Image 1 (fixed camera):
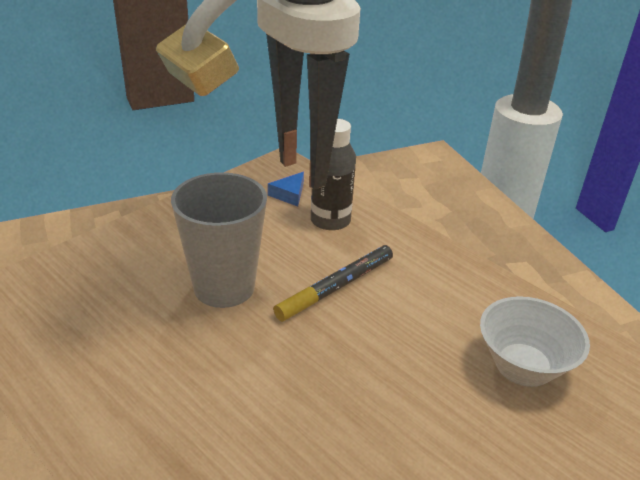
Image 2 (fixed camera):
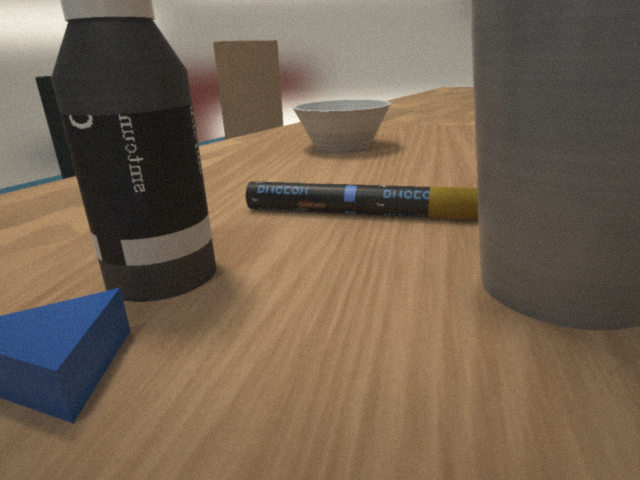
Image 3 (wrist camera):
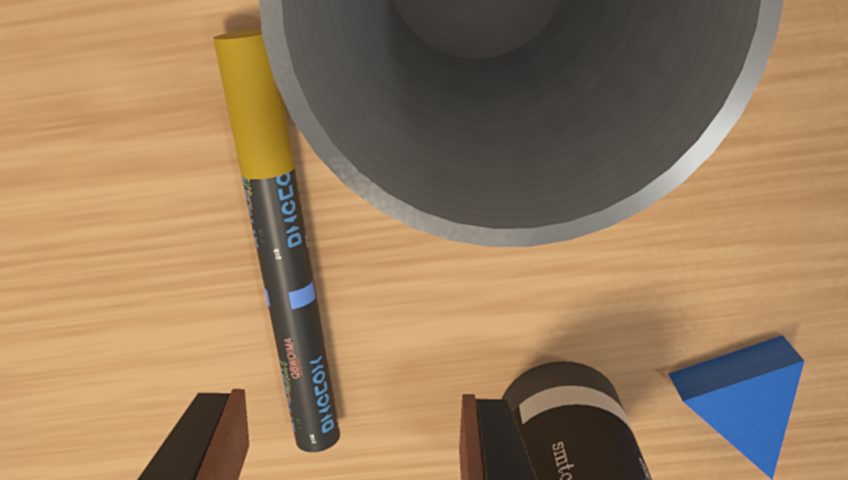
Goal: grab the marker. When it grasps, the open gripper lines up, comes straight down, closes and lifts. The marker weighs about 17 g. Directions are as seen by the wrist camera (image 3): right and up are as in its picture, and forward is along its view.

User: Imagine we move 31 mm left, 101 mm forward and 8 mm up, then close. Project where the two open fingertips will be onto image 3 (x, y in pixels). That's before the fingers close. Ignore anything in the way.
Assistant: (225, 311) and (344, 314)

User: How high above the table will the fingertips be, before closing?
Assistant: 19 mm

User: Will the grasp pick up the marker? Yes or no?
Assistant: No

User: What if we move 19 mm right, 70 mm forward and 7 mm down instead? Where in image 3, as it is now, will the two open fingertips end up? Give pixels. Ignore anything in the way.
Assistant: (380, 381) and (517, 384)

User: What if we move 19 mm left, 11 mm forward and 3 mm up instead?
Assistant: (159, 388) and (355, 392)

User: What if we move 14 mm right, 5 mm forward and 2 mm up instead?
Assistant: (333, 399) and (538, 404)

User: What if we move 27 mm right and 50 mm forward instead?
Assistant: (409, 367) and (562, 371)

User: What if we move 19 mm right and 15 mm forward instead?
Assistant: (363, 398) and (554, 403)

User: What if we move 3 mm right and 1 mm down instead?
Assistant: (265, 421) and (478, 426)
